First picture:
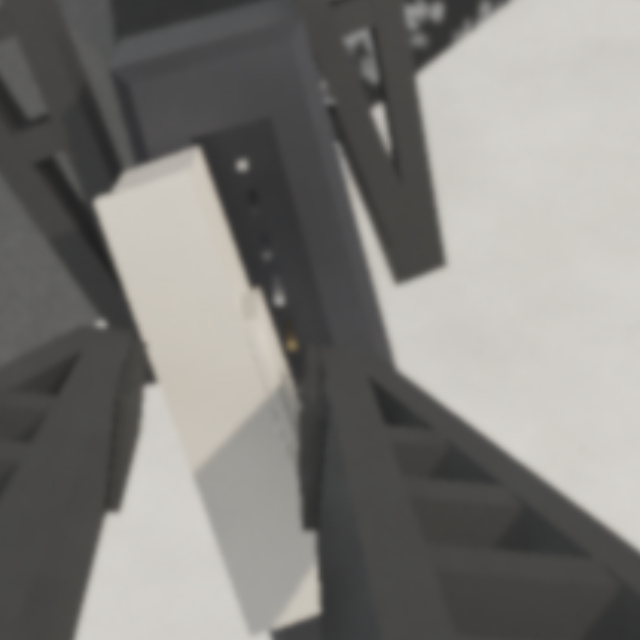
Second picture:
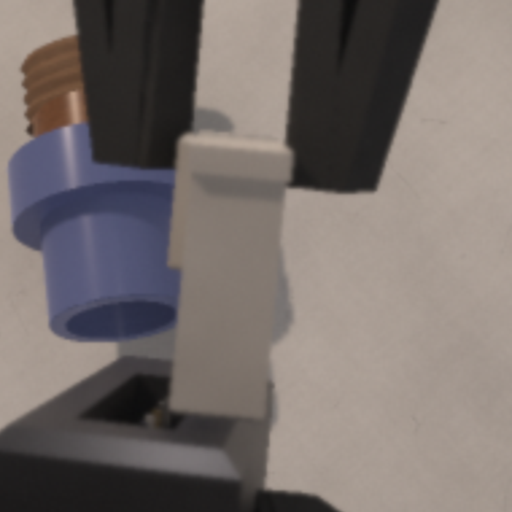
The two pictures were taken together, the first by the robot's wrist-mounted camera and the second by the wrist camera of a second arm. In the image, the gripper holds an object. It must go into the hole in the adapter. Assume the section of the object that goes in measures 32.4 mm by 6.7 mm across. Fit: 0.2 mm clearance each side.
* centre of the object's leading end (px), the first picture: (225, 337)
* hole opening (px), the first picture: (280, 306)
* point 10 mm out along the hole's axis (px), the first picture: (285, 346)
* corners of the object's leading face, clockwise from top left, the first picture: (124, 172), (198, 145), (325, 502), (252, 529)
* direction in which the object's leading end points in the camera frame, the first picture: [-0.01, 0.00, 1.00]
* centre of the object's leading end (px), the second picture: (218, 372)
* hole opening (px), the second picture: (152, 397)
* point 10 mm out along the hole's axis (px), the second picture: (164, 275)
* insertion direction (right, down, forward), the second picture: [-0.10, 0.99, -0.08]
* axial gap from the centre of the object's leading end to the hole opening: 2.6 mm
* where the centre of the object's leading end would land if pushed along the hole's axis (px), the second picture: (215, 404)
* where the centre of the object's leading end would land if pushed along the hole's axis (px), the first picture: (225, 327)
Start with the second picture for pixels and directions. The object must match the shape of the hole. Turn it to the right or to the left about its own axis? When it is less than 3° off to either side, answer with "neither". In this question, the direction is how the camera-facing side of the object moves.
left
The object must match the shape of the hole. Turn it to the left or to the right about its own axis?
left
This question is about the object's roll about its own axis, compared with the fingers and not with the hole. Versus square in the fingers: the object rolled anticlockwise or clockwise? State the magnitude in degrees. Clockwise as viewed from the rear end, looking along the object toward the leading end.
anticlockwise, 25°
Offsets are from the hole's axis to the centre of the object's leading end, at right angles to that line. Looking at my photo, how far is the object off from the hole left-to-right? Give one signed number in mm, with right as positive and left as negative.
+5.1 mm
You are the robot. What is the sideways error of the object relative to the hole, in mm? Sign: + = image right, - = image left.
+5.1 mm
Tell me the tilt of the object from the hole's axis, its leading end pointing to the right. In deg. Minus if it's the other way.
0
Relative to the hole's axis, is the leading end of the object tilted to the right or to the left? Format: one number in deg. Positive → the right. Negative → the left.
0
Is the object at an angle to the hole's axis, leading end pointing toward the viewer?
no
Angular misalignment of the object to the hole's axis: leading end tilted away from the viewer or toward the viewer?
away
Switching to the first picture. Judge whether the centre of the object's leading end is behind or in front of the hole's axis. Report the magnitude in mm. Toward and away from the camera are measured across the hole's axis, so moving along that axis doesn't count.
behind, 1.5 mm
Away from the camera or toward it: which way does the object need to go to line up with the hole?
toward
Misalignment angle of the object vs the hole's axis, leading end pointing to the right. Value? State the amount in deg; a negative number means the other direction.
1
